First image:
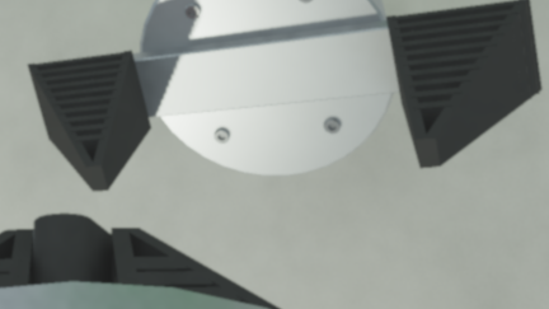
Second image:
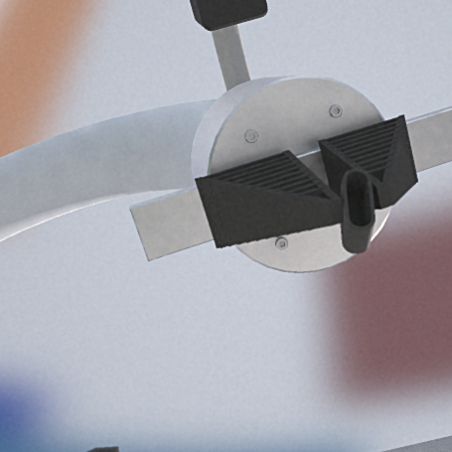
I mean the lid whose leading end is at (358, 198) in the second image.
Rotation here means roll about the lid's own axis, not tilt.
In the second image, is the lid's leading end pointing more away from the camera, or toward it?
toward
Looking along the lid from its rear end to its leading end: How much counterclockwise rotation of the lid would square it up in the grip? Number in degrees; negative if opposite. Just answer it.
-19.1
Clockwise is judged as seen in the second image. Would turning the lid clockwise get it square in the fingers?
no
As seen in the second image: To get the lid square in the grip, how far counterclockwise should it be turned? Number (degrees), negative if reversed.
19.1
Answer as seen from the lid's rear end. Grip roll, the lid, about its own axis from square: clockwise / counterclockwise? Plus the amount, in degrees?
counterclockwise, 19.1°
